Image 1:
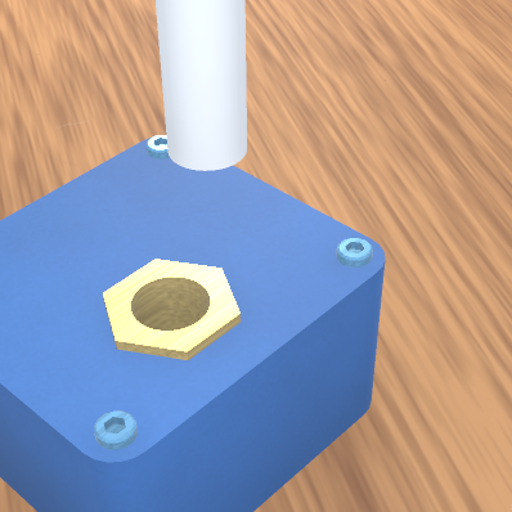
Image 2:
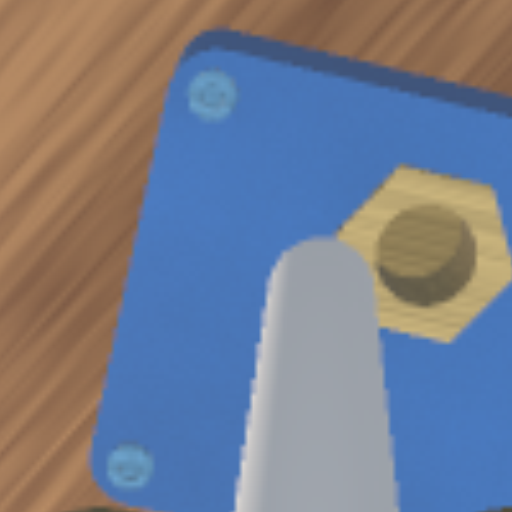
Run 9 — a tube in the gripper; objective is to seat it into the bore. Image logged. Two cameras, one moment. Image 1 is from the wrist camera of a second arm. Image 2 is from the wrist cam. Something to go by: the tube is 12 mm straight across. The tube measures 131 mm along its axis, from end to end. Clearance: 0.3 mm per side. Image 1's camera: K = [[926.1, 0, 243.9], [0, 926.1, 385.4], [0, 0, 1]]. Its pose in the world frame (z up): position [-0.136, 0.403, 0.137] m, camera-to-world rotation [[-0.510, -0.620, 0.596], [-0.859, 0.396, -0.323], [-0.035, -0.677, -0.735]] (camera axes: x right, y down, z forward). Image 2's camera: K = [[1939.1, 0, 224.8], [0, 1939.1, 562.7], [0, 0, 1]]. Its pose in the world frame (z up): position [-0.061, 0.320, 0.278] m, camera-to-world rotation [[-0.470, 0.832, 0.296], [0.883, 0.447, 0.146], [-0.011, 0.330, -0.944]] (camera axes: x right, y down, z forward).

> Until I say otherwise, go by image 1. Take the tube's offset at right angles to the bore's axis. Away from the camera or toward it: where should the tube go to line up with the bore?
Toward it
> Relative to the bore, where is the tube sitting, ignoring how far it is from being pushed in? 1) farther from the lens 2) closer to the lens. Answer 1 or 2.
1
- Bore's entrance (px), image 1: [170, 303]
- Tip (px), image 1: [207, 149]
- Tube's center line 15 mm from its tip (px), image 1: [203, 54]
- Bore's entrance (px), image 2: [426, 256]
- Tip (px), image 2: [321, 290]
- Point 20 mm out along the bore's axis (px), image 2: [441, 287]
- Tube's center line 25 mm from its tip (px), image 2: [320, 338]
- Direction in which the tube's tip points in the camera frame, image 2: [0.05, -0.33, 0.94]
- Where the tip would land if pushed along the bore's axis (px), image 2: [315, 257]
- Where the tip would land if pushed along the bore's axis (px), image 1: [215, 254]
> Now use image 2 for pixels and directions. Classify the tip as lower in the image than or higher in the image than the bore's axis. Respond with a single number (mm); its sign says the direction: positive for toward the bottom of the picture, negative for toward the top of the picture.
0.3
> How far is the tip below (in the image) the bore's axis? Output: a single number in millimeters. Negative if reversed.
0.3
